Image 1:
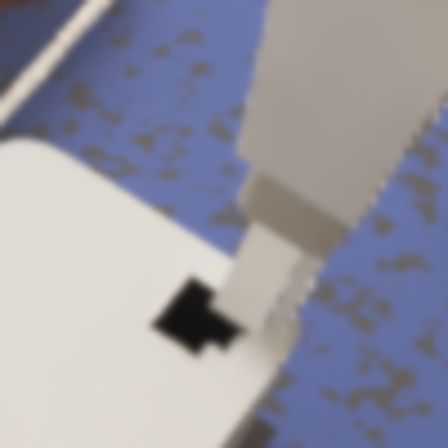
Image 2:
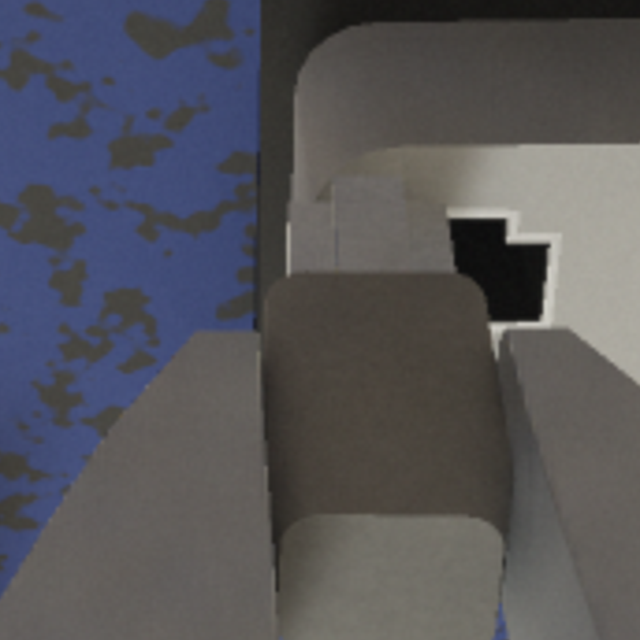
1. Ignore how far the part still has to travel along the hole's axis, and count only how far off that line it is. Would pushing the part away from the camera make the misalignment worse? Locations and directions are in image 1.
Yes
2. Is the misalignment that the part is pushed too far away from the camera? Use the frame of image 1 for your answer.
Yes
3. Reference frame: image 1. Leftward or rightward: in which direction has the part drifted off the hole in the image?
Rightward
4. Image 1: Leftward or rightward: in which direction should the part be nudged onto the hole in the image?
Leftward
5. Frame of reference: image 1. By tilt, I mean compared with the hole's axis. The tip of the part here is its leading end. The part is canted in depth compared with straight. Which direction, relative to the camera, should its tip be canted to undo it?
Away from the camera
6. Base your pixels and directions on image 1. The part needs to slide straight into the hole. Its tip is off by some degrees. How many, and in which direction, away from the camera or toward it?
2.5 degrees, toward the camera.
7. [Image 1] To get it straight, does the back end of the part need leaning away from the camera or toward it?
Toward the camera
